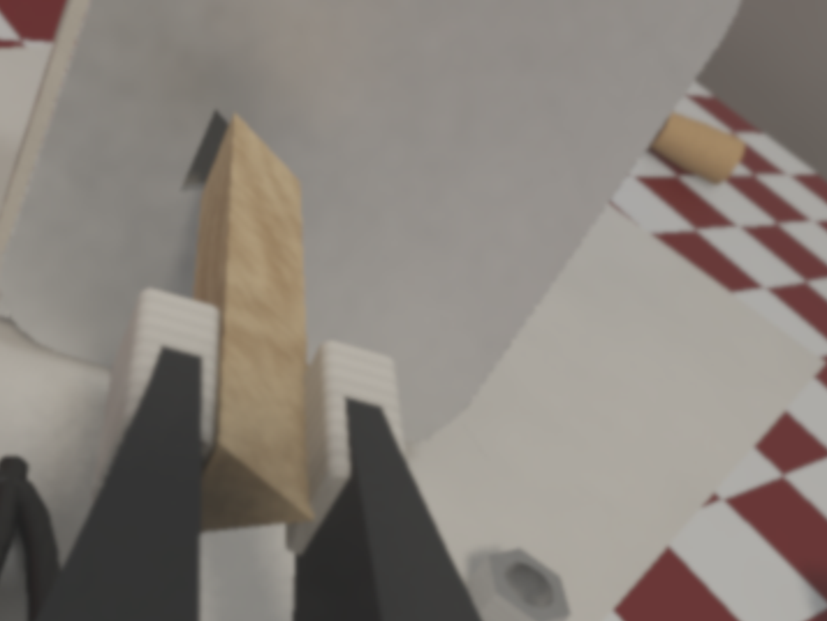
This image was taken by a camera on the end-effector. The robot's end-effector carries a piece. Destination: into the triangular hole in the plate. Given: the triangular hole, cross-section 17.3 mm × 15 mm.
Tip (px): (245, 164)
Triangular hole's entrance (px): (224, 160)
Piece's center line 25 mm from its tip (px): (242, 255)
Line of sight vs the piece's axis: 31.6°
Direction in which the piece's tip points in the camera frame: [0.01, -0.65, 0.76]
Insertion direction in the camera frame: [-0.04, -0.61, 0.79]
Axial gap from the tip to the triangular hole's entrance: 11.6 mm
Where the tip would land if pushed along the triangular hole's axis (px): (243, 130)
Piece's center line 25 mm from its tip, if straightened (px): (250, 249)

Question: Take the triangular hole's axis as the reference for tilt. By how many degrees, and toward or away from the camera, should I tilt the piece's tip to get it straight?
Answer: 2.3 degrees, away from the camera.

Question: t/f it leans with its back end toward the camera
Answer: false

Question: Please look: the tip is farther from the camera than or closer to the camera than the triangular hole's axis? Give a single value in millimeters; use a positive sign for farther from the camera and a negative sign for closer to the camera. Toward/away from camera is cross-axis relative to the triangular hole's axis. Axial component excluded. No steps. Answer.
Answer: -5.6

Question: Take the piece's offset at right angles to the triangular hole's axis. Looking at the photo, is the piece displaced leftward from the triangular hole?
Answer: No

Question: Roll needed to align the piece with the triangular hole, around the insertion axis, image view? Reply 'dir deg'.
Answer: cw 2.5

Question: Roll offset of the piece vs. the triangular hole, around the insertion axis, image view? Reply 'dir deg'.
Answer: ccw 2.5

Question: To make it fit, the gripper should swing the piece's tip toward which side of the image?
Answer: Left
